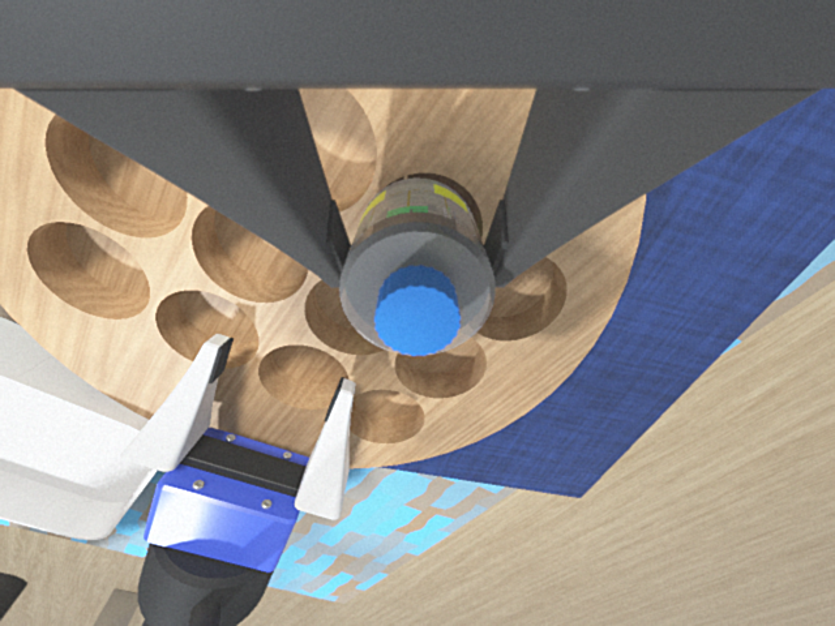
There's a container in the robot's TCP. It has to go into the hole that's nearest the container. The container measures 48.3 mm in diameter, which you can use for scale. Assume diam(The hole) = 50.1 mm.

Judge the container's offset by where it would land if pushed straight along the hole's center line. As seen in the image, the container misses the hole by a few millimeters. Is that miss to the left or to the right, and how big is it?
To the left, 3 mm

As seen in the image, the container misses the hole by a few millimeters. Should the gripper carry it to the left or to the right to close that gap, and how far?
To the right, 3 mm

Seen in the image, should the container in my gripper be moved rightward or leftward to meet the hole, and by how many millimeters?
Rightward, 3 mm
